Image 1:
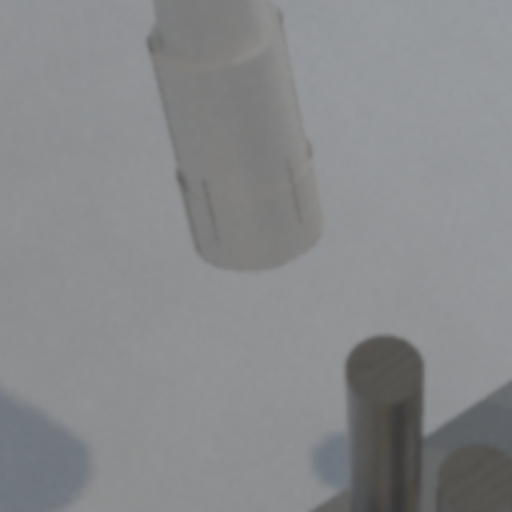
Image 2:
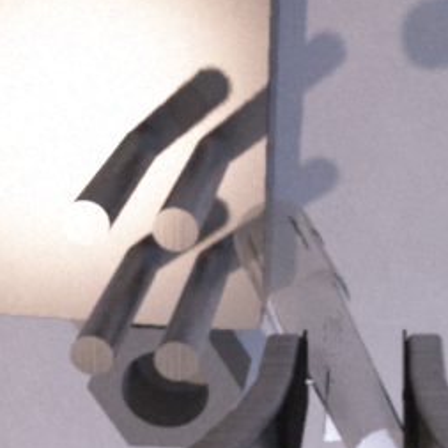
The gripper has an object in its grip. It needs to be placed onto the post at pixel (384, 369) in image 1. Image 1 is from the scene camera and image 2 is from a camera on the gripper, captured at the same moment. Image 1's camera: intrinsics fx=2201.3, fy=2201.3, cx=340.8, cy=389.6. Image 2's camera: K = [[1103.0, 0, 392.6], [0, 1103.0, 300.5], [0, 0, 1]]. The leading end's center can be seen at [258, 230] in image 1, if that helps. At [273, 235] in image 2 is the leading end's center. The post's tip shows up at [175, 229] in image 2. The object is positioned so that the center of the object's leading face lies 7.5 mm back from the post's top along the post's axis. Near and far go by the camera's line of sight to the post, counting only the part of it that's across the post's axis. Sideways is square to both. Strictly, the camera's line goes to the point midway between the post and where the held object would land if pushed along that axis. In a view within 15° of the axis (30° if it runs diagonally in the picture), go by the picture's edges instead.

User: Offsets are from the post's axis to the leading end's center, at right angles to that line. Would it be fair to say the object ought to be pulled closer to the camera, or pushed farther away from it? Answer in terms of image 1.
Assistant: pulled

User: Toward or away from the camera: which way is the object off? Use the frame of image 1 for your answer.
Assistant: Away from the camera

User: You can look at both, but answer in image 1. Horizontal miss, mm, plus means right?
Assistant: -14 mm

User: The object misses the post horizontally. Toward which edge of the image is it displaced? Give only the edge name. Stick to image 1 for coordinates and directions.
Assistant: left

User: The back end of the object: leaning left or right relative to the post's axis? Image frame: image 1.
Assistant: Left

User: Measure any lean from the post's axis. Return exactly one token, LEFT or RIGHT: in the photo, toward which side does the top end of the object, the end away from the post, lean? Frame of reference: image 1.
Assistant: LEFT

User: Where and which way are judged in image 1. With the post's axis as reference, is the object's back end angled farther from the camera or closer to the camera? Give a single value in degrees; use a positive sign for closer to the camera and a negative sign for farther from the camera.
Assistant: -18

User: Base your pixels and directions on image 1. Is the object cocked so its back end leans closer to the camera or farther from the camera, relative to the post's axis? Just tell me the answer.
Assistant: Farther
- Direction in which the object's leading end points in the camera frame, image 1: [0.14, 0.72, 0.67]
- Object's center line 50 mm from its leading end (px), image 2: [339, 366]
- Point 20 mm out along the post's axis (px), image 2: [156, 267]
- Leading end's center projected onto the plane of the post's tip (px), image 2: [277, 222]
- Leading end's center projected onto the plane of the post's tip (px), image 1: [262, 264]
